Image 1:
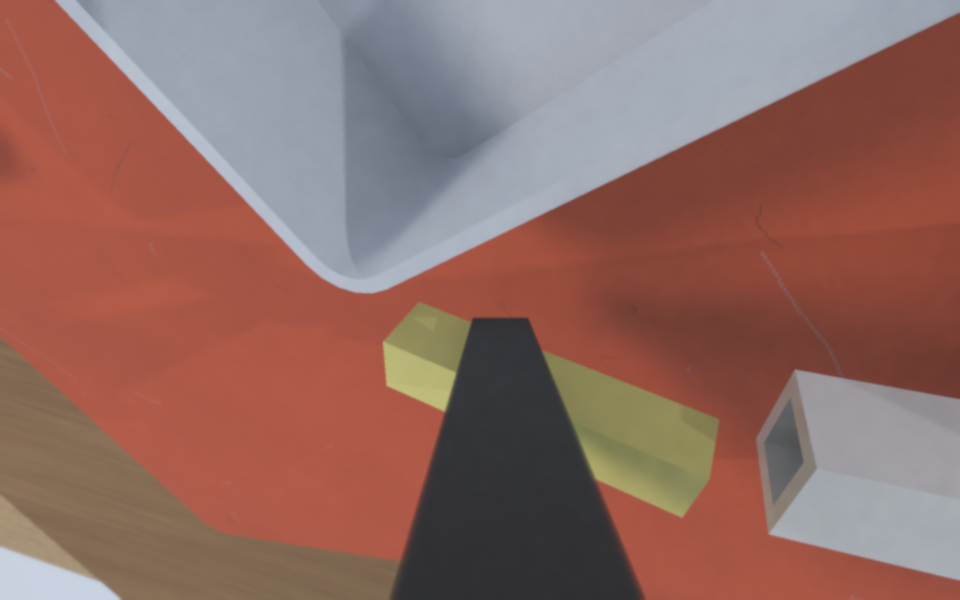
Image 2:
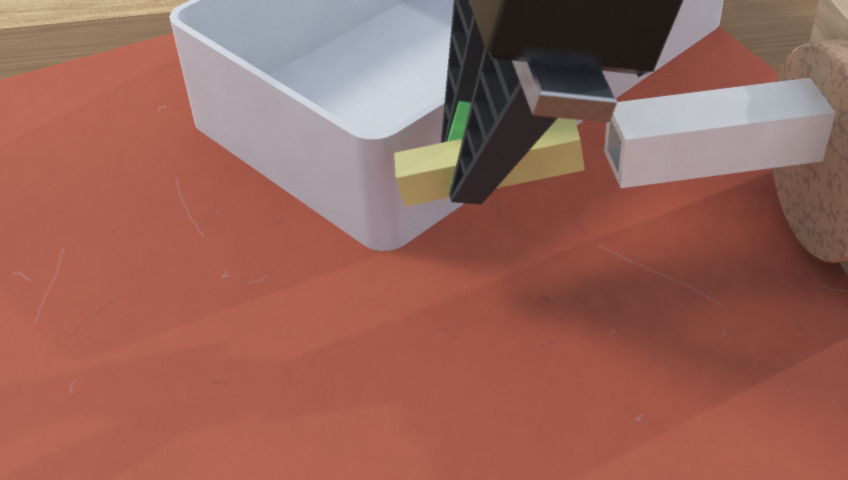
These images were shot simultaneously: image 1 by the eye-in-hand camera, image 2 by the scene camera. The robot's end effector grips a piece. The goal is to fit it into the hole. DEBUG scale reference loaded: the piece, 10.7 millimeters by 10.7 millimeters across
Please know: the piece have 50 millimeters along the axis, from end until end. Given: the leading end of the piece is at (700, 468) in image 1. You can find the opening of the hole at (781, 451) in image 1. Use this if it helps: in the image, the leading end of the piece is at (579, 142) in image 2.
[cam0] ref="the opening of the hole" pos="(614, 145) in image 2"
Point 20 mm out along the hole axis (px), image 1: (639, 421)
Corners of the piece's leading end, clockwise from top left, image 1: (719, 419), (709, 479), (682, 517), (693, 459)
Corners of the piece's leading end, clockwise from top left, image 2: (573, 115), (580, 139), (584, 170), (578, 145)
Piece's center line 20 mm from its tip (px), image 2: (506, 157)
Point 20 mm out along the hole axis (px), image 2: (543, 155)
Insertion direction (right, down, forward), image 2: [0.99, -0.13, 0.08]
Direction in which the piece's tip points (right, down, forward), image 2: [0.98, -0.19, -0.10]
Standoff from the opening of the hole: 10.7 mm
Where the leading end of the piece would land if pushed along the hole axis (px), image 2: (617, 137)
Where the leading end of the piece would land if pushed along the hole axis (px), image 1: (780, 486)
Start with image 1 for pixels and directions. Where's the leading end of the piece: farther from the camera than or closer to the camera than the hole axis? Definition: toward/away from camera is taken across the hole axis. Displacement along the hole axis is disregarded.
Closer
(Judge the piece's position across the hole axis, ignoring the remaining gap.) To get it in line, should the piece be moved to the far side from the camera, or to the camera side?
To the far side from the camera, 1.0 mm.
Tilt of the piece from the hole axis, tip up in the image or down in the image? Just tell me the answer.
Down
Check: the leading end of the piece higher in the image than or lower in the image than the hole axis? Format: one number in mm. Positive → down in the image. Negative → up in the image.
4.8
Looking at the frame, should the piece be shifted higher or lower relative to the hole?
Higher
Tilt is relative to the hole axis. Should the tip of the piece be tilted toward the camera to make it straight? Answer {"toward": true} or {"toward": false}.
{"toward": false}
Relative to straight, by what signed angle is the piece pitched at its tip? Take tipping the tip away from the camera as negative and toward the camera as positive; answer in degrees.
+2°
